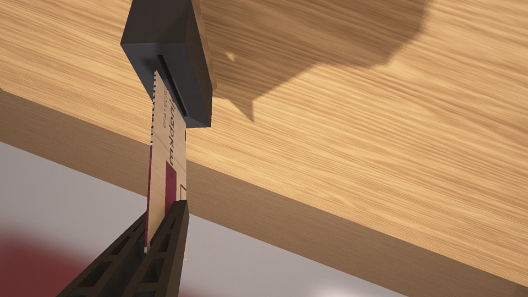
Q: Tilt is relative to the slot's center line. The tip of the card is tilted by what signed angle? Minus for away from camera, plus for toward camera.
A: +2°
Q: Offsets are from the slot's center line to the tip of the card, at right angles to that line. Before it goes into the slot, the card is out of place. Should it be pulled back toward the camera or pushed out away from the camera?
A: Pushed out
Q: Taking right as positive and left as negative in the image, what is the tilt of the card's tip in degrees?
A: -5°
